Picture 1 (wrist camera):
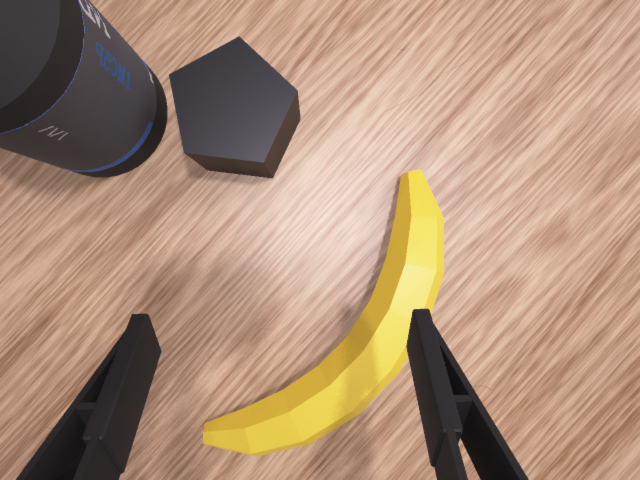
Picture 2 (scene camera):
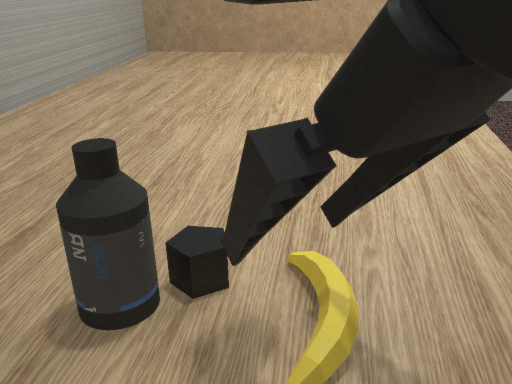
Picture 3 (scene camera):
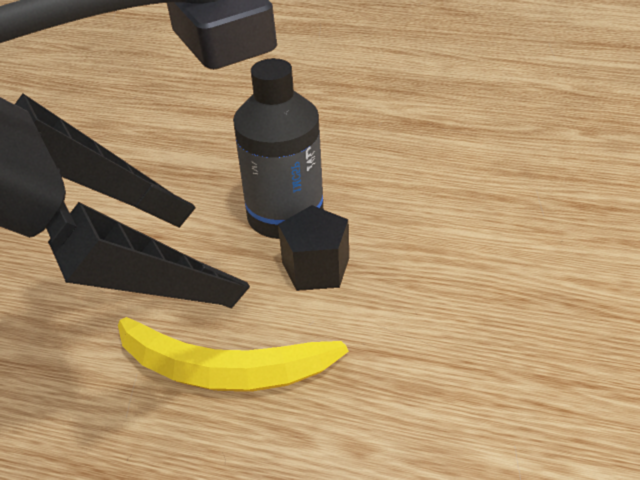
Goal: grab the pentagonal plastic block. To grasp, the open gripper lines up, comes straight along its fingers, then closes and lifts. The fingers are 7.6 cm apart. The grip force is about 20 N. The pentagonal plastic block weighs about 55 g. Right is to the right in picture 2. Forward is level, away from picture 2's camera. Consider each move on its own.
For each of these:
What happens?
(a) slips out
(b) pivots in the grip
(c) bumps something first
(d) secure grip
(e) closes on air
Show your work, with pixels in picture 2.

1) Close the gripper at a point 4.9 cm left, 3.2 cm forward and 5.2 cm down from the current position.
Open fingertips: [170, 290] and [257, 257]
Their height above the table: 2.2 cm
Way in: clear.
The fingers overlap it by 0.2 cm from their tips.
They meet a corner or a slope.
That's too steep for friction to hold.
Answer: a

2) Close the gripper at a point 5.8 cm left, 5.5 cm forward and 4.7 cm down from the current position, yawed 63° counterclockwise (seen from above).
Open fingertips: [205, 229] and [208, 279]
Their height above the table: 2.6 cm
Way in: clear.
The fingers overlap it by 1.9 cm from their tips.
Width at the pads: 4.4 cm
Once gripped, the pads press on it about 20° from head-on.
Weight: about 55 g
Center of mass: [200, 259]
The pads can hold that.
Answer: d
